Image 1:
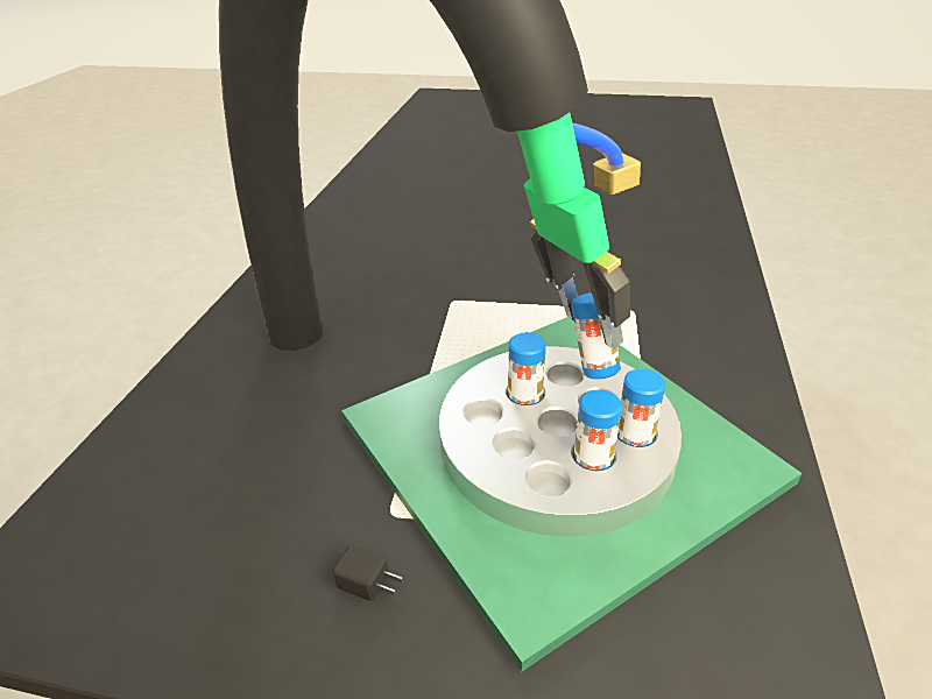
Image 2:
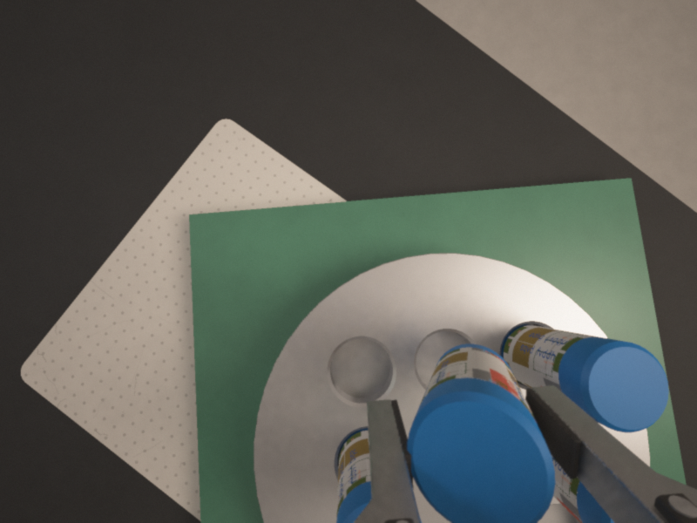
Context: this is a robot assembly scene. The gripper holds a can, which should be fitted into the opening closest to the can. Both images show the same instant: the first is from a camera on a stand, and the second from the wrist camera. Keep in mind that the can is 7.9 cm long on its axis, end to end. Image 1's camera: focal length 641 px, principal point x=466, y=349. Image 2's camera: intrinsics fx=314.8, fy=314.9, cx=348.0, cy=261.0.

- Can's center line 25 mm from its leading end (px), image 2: x=473, y=397
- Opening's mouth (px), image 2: x=448, y=363
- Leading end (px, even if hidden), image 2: x=473, y=381
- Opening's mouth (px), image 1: x=598, y=400

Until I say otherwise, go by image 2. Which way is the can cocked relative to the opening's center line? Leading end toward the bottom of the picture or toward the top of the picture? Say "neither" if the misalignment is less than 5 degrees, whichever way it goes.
neither
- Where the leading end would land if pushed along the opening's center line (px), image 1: x=598, y=400
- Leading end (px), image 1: x=602, y=372

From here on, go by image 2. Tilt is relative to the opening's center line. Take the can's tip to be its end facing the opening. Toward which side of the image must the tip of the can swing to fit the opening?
Left

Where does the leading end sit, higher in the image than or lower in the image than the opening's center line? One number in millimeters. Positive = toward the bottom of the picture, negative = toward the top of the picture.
0.0
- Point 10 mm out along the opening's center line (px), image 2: x=453, y=367
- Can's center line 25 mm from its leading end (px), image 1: x=598, y=349
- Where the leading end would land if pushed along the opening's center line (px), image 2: x=448, y=363
